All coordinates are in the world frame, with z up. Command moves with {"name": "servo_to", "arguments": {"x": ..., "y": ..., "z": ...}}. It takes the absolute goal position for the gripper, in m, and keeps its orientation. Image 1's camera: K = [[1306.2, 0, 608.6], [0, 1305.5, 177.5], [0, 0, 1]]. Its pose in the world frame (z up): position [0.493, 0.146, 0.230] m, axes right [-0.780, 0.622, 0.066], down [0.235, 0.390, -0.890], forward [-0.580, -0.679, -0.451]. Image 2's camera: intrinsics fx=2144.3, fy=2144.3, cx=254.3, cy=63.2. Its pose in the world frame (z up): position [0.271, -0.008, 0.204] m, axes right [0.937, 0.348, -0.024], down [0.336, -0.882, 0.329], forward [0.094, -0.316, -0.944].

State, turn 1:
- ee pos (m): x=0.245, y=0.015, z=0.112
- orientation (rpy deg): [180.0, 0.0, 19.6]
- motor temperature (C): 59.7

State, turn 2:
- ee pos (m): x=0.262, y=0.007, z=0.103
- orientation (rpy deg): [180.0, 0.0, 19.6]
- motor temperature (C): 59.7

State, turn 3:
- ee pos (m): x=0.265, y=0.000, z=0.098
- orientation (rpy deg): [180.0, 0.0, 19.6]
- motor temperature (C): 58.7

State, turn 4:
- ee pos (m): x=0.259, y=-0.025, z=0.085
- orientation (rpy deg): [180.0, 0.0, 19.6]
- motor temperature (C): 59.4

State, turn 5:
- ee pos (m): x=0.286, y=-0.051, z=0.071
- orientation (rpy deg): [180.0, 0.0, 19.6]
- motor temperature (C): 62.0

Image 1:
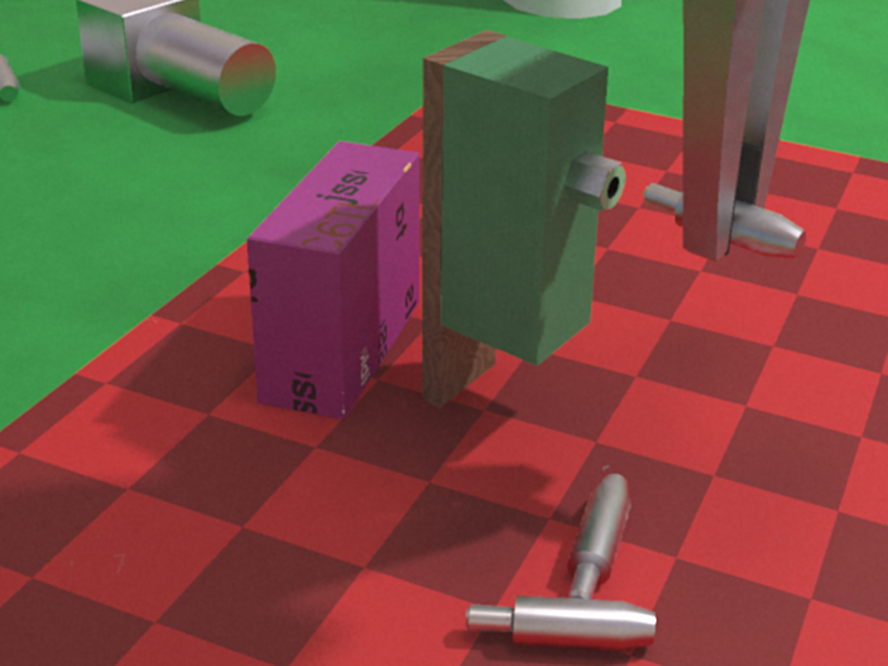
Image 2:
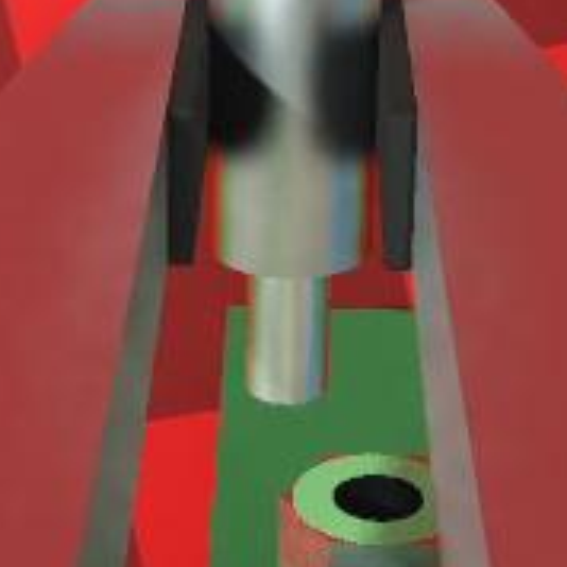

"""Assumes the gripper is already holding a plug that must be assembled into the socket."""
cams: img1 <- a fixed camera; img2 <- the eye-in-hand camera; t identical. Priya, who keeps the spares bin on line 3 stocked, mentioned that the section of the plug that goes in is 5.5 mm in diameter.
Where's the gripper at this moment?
x=0.286, y=-0.051, z=0.071

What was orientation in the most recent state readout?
[180.0, 0.0, 19.6]

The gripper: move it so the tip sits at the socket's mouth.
{"name": "servo_to", "arguments": {"x": 0.294, "y": -0.055, "z": 0.073}}

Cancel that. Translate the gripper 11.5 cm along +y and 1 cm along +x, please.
{"name": "servo_to", "arguments": {"x": 0.296, "y": 0.064, "z": 0.071}}
